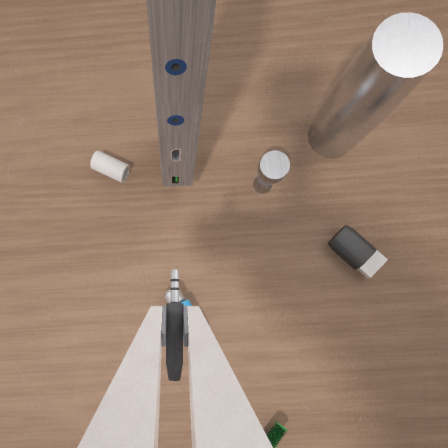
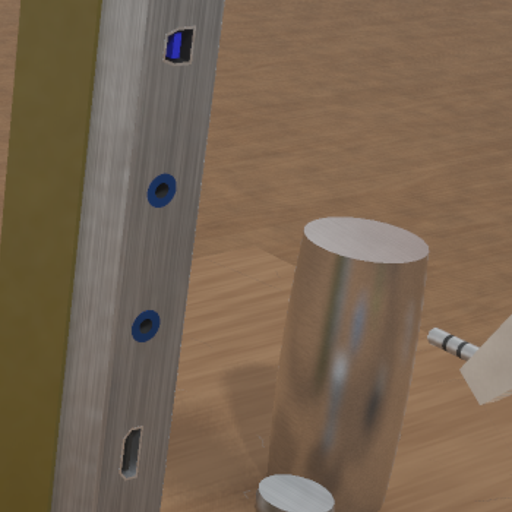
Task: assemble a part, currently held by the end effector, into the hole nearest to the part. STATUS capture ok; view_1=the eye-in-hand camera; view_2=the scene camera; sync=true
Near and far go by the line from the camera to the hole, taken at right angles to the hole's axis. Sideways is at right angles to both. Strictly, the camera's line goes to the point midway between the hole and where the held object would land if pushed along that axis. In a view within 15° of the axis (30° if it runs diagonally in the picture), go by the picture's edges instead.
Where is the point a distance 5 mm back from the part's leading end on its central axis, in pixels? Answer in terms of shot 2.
(451, 344)
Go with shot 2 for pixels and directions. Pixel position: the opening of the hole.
(161, 190)
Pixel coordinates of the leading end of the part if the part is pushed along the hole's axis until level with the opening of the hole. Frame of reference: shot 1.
(175, 66)
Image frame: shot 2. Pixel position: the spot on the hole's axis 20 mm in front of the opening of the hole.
(214, 218)
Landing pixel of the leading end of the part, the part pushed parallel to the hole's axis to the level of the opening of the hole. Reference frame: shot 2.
(160, 190)
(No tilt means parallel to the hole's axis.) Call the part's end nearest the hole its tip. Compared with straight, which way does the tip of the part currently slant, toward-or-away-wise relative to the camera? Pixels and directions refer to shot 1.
Away from the camera
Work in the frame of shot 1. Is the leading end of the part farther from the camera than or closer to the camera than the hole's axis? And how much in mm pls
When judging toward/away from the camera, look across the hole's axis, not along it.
Closer, 0.2 mm
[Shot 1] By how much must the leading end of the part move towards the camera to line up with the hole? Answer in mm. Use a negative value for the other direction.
-0.2
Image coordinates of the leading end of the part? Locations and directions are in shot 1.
(175, 269)
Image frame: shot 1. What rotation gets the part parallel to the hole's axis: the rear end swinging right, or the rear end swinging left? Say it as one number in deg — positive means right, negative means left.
0
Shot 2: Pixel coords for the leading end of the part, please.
(431, 334)
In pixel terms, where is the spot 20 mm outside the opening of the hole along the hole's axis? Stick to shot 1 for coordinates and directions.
(176, 112)
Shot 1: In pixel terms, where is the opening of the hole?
(175, 67)
